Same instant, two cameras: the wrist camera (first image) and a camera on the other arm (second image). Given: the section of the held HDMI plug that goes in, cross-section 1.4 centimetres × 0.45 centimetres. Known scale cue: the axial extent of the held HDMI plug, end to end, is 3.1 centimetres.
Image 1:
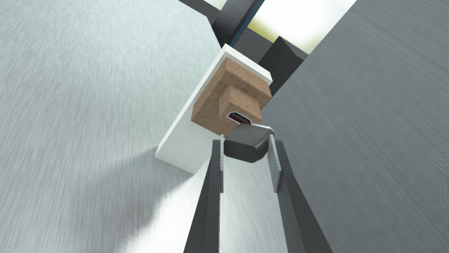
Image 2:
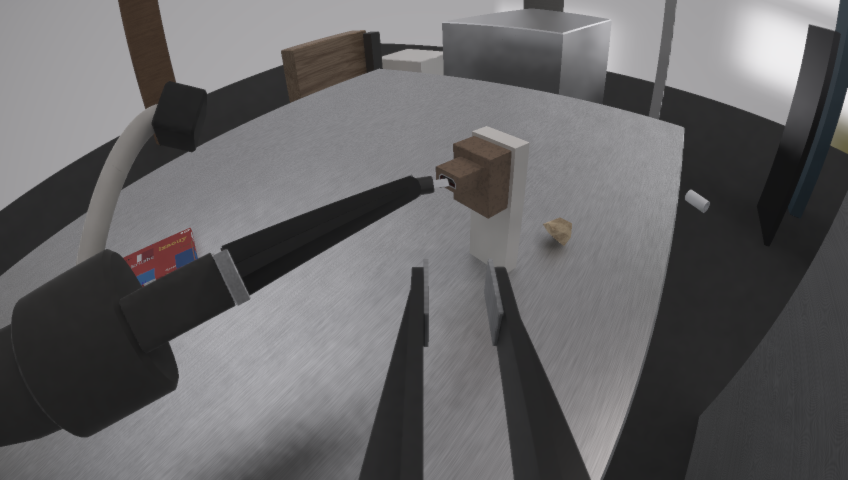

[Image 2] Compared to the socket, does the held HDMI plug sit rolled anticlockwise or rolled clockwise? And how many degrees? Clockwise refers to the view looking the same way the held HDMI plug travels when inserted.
anticlockwise, 33°
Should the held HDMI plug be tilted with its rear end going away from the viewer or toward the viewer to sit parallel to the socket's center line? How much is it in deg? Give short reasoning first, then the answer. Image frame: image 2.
Tip at (446, 182)
10 mm back along its center line: (429, 185)
If it were straight, that would be at (433, 188)
The difference has a component of 3.8 px away from the viewer
At about 0.94 px/mm, that's 3.8 / 0.94 = 4.0 mm
Its rear end leans asin(4.0 / 10) = 24° that way, so its tip points toward the viewer
Answer: toward, 24°
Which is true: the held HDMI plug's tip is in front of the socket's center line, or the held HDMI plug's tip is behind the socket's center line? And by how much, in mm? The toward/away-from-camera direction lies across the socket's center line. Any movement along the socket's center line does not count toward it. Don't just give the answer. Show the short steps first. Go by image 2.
Image 2: tip at (446, 182), socket at (447, 180)
Image 1: tip at (261, 128), socket at (240, 119)
Let g be the gap along the axis, d the offset away from image 2's camera, and s the offset downward in image 2
s ≈ 1.0 mm
In image 2 it looks 1.0 mm out along the axis: 0.81 g + 0.58 d = 1.0
In image 1 it looks 10.6 mm across the axis (right is positive): -1.0 d - 0.05 s = 10.6
Solving: g = 8.9 mm, d = -10.6 mm
Answer: in front, 10.6 mm
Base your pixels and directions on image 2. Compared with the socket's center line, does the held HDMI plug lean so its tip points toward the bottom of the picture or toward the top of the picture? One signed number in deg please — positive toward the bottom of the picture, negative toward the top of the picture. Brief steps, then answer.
Tip at (446, 182)
10 mm back along its center line: (429, 185)
If it were straight, that would be at (433, 188)
The difference has a component of 4.8 px toward the top of the picture
At about 1.72 px/mm, that's 4.8 / 1.72 = 2.8 mm
Its rear end leans asin(2.8 / 10) = 16° that way, so its tip points toward the bottom of the picture
Answer: +16
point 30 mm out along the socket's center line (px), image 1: (243, 155)
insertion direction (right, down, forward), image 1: [0.00, -0.59, 0.81]
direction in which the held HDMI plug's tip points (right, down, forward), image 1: [0.42, -0.31, 0.85]
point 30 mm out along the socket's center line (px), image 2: (409, 198)
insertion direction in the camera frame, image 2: [0.77, -0.42, 0.47]
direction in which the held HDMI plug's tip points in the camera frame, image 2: [0.98, -0.16, 0.09]
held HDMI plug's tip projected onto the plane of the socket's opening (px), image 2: (457, 177)
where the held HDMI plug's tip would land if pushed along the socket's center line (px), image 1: (259, 119)
